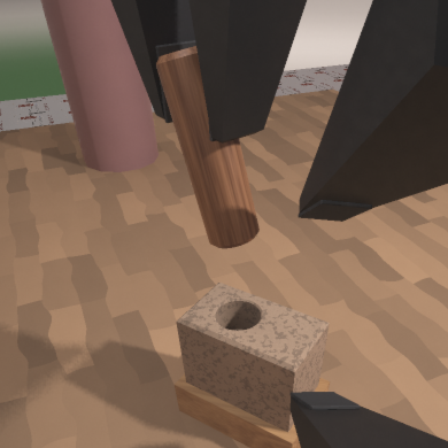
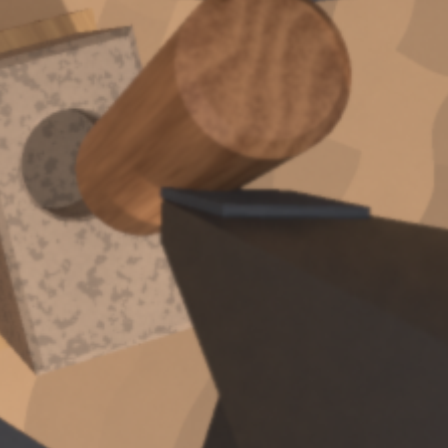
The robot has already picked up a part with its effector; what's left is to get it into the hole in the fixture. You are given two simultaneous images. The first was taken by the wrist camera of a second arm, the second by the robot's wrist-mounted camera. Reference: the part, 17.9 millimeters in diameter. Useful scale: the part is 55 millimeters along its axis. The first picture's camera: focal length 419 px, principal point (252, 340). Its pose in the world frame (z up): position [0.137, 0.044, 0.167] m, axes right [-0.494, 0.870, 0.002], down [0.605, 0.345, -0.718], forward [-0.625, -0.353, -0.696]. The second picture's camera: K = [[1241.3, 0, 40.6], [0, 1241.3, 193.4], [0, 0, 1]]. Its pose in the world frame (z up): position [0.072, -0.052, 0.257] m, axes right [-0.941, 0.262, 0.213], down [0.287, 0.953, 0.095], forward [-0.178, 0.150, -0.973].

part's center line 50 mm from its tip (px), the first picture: (191, 71)
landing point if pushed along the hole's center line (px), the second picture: (79, 157)
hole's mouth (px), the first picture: (238, 313)
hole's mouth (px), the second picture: (76, 163)
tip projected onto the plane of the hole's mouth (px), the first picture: (237, 312)
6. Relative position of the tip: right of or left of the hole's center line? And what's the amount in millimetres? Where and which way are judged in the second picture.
right, 0.5 mm
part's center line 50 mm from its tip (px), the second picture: (252, 78)
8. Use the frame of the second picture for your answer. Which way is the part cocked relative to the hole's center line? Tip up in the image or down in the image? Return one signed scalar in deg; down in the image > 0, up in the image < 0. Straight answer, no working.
16
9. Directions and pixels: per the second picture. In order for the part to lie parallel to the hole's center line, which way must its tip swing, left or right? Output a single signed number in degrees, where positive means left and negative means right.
3
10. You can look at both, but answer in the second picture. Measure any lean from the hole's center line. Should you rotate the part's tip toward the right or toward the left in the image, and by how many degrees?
Toward the left, 3°
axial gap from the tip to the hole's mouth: 33.2 mm
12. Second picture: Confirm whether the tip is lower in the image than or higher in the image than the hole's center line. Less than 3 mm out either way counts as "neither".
neither
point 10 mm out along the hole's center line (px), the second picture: (91, 168)
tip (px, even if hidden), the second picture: (136, 173)
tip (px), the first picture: (235, 238)
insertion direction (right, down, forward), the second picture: [-0.21, -0.09, 0.97]
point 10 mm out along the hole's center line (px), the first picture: (237, 294)
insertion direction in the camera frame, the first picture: [0.00, 0.72, 0.70]
